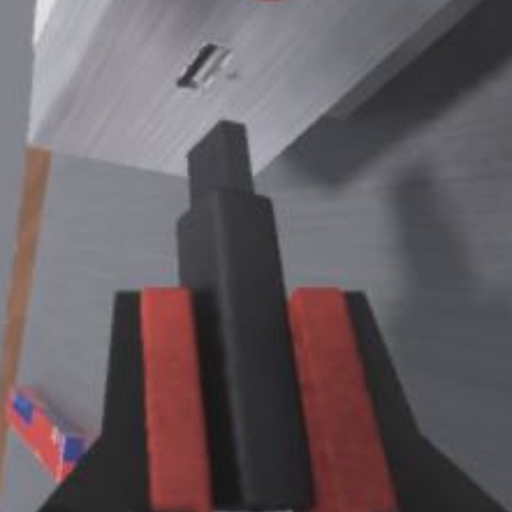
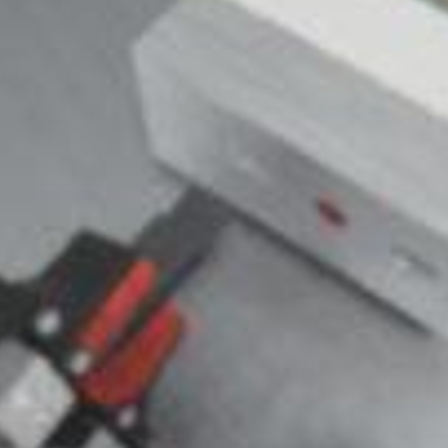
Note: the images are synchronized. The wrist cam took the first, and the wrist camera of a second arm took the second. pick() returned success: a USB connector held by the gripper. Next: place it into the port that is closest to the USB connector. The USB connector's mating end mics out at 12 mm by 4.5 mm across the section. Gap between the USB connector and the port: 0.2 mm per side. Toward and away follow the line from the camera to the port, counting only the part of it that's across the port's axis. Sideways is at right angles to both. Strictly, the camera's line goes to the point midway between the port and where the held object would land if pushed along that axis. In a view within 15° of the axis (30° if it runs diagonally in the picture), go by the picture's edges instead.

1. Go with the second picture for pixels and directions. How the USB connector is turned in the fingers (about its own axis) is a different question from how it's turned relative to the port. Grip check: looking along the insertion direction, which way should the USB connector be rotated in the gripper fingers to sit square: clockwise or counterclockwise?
Counterclockwise
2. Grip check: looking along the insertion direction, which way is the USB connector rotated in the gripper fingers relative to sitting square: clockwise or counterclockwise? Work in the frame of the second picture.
Clockwise
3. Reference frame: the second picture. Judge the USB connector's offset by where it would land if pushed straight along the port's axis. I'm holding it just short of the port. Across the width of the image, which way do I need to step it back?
To the right.
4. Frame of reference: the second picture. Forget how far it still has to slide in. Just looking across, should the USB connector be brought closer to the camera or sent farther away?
closer
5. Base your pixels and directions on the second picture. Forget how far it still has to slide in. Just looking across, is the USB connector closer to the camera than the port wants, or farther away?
farther away
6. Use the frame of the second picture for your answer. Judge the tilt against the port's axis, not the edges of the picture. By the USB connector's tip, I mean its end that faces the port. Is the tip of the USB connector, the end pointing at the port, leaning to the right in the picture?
Yes
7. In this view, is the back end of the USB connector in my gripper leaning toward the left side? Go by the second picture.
Yes
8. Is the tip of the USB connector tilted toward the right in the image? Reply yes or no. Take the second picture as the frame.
yes
